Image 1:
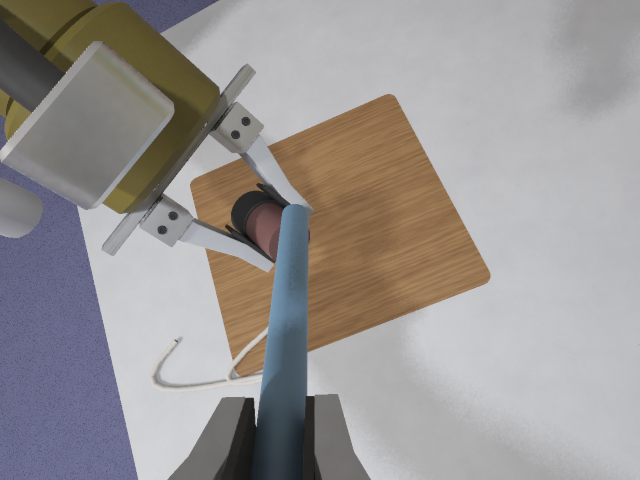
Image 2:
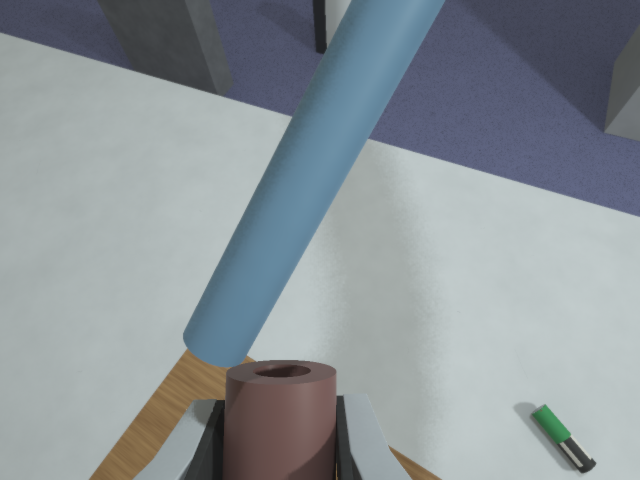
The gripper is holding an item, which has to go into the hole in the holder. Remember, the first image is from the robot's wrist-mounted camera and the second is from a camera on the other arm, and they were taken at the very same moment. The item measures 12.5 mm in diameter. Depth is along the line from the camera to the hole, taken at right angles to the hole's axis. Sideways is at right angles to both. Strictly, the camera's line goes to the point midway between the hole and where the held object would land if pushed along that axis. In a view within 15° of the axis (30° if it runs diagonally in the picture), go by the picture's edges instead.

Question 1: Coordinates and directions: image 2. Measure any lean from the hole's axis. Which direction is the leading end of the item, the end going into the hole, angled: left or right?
left
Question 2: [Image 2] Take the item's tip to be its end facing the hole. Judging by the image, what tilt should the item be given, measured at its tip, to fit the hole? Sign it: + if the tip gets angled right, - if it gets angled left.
24.4°
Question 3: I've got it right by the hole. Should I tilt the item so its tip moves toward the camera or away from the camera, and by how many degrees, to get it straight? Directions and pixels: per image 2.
Tip toward the camera, 25.2°
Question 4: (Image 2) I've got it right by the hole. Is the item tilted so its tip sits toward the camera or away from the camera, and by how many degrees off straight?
Tip away from the camera, 25.2°
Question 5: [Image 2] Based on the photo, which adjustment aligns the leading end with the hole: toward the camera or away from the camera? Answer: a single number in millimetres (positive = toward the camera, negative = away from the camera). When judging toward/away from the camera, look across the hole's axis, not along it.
-13
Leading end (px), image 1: (295, 215)
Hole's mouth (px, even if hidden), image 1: (290, 242)
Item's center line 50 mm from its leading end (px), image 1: (290, 285)
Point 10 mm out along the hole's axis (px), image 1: (300, 250)
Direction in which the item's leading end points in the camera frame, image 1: [-0.02, -0.56, 0.83]
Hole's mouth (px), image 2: (282, 370)
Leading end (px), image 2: (215, 343)
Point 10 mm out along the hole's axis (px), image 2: (283, 325)
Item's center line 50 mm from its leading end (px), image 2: (345, 99)
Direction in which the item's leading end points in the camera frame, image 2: [-0.48, 0.85, 0.22]
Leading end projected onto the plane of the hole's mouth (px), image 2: (213, 387)
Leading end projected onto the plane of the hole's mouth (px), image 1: (286, 209)
